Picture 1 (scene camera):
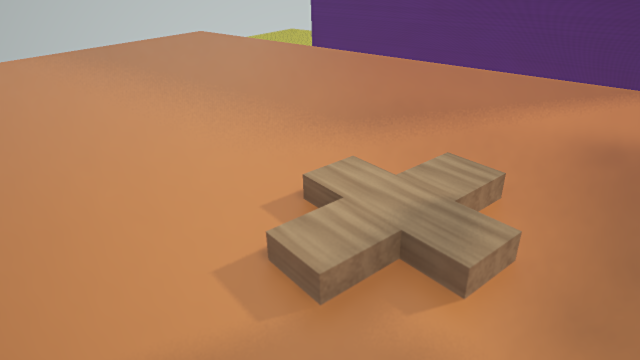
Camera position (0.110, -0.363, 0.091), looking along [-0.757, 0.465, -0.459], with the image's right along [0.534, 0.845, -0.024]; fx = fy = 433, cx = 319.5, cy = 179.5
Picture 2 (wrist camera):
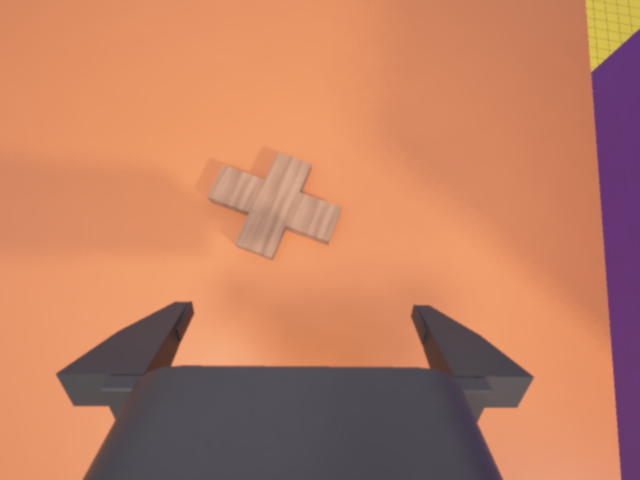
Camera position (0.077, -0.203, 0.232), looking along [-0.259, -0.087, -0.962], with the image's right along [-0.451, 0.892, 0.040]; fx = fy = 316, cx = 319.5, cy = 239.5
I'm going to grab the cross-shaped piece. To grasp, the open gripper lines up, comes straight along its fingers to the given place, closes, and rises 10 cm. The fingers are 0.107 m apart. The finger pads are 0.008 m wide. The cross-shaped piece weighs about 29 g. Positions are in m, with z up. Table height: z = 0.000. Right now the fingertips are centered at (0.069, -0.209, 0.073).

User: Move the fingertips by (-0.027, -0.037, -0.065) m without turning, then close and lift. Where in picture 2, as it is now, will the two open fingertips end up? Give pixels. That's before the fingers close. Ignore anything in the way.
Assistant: (201, 255) and (350, 258)

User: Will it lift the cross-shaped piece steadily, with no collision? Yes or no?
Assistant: No

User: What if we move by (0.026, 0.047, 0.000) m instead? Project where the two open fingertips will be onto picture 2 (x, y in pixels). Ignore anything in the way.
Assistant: (252, 407) and (484, 407)

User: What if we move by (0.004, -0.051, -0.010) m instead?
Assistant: (114, 270) and (317, 274)
